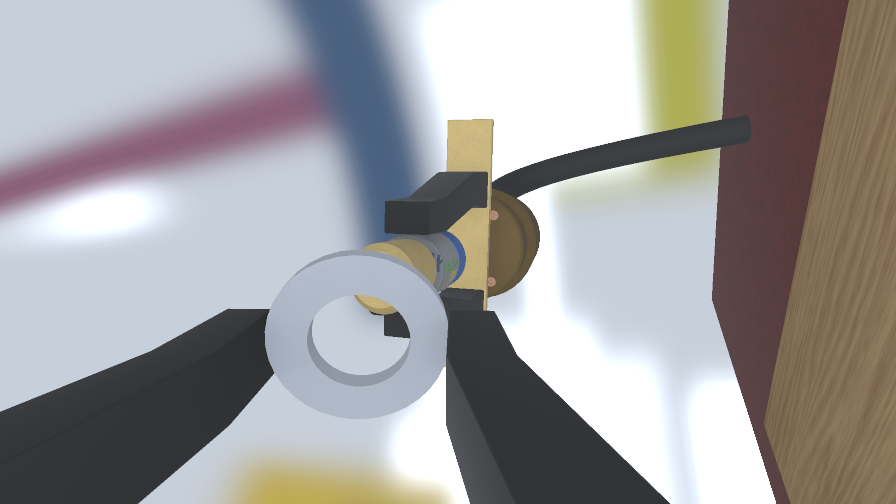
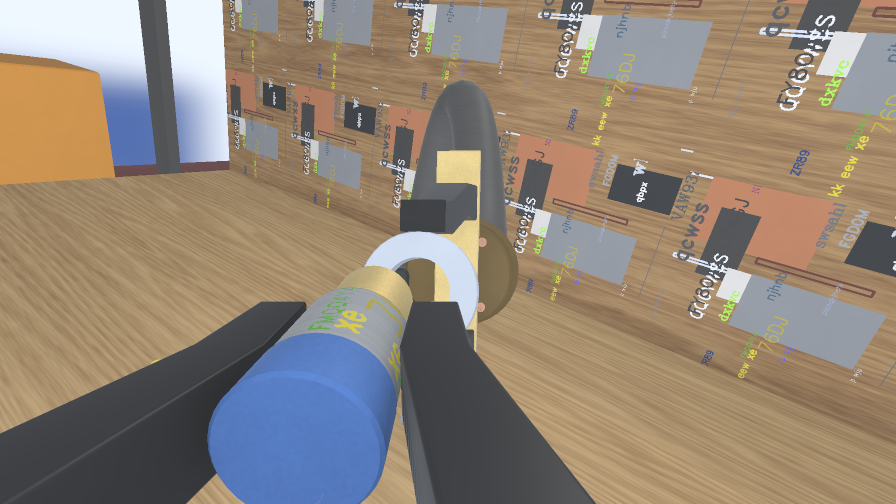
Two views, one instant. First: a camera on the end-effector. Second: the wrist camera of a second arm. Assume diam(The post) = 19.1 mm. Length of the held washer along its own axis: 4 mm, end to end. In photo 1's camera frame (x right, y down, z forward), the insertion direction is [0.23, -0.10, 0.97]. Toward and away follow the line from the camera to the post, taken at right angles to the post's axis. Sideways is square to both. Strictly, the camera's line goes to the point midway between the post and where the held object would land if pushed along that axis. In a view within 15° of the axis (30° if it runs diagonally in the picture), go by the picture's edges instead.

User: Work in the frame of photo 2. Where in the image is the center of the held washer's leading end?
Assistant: [416, 291]

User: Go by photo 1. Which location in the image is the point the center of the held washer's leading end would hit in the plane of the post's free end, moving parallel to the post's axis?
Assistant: [394, 312]

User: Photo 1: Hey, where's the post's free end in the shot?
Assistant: [378, 280]

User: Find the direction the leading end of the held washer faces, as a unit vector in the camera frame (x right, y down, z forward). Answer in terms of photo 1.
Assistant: [-0.10, -0.29, 0.95]

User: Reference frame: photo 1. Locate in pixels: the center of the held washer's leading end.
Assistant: [361, 332]

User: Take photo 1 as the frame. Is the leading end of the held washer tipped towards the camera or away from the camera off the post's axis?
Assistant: away

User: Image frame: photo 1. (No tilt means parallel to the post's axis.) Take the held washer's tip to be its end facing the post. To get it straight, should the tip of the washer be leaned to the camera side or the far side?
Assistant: Lean it 12.6° to the camera side.

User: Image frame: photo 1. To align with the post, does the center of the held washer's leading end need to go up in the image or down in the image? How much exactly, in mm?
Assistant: up, 9.4 mm

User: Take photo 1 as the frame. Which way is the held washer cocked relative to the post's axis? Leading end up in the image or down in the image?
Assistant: up

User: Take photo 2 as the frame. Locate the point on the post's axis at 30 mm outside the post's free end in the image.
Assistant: [393, 267]

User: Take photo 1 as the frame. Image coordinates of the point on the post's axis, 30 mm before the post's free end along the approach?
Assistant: [314, 303]

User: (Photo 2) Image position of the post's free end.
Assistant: [376, 299]

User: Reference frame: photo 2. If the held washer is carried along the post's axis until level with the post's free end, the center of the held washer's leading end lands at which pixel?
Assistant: [409, 315]

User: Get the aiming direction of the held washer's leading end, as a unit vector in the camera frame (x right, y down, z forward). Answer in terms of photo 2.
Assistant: [-0.18, -0.08, -0.98]

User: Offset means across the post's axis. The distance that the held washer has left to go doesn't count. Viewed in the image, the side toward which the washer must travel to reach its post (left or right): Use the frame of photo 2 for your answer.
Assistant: Left

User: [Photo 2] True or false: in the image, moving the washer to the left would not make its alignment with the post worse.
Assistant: True
